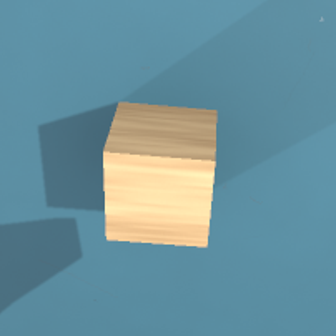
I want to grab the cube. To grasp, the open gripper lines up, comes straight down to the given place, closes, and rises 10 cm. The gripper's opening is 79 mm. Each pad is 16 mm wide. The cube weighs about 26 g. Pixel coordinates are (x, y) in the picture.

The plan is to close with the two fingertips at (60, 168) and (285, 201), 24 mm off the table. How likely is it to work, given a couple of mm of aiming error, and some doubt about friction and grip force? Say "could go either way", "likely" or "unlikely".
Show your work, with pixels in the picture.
Way in: clear.
The fingers overlap it by 12 mm from their tips.
Width at the pads: 35 mm
Once gripped, the pads press on it head-on.
Weight: about 26 g
Center of mass: (162, 173), 0 mm horizontally from the middle of where it's gripped
The pads can hold that.
Answer: likely
